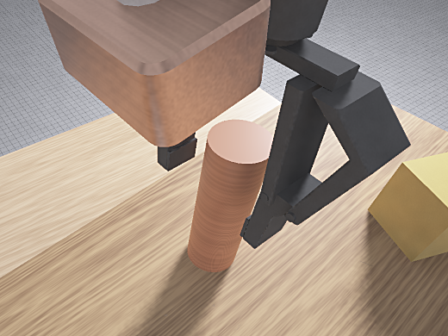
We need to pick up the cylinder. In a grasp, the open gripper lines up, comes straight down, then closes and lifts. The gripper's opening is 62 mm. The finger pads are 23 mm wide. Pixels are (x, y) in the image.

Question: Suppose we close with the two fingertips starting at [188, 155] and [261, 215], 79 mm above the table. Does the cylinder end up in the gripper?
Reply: Yes
